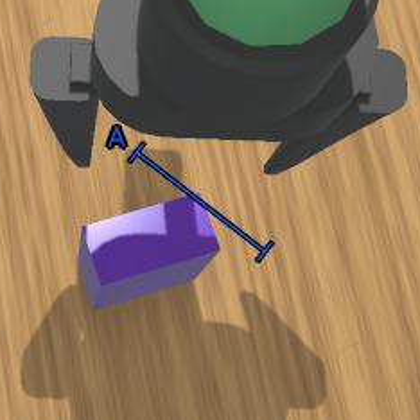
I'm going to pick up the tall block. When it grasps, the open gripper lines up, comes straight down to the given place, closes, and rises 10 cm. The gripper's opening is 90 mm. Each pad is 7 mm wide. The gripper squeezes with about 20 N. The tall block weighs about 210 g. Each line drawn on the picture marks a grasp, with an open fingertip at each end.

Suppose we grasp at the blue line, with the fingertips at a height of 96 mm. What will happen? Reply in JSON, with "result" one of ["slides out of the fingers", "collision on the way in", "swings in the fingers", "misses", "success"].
{"result": "slides out of the fingers"}
